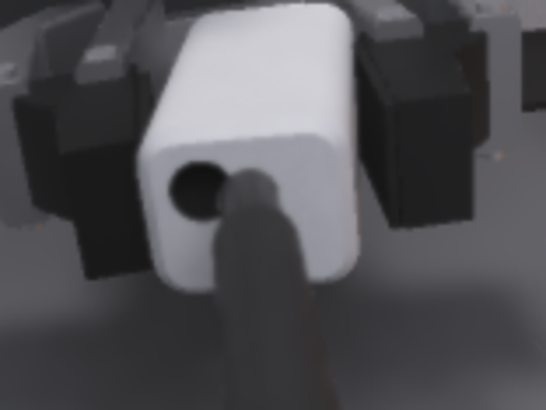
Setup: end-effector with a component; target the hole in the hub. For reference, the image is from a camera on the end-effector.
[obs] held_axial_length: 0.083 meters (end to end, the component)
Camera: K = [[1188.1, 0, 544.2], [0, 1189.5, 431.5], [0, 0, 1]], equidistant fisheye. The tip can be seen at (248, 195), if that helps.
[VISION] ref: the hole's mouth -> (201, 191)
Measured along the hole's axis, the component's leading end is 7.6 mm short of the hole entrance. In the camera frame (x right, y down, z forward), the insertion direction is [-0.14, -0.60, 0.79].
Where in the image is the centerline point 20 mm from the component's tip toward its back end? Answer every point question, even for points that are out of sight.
(260, 273)

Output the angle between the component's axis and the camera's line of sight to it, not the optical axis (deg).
22

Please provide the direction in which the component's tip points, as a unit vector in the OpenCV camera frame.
[-0.27, -0.54, 0.80]

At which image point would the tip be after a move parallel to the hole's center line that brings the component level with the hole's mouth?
(254, 167)

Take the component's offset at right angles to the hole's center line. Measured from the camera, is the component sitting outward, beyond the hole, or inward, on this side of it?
Inward

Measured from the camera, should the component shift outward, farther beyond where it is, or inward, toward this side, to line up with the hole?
Outward

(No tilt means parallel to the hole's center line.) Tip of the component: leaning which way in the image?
Left

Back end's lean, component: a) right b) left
a

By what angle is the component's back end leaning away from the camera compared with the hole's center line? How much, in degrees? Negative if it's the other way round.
-5

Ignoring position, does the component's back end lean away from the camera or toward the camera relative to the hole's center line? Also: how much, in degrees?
5° toward

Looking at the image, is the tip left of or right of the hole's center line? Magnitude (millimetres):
5 mm right
